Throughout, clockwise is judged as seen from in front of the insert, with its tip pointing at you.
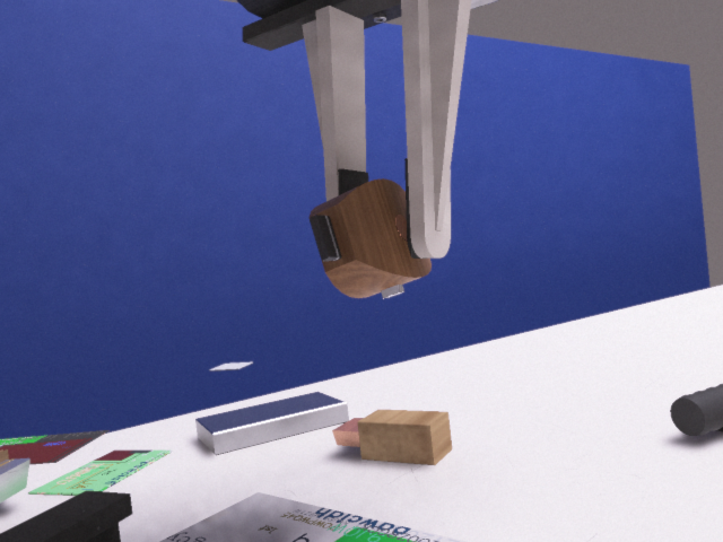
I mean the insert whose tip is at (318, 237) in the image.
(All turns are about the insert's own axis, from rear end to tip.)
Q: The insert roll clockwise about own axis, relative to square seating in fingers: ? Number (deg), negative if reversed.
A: -18
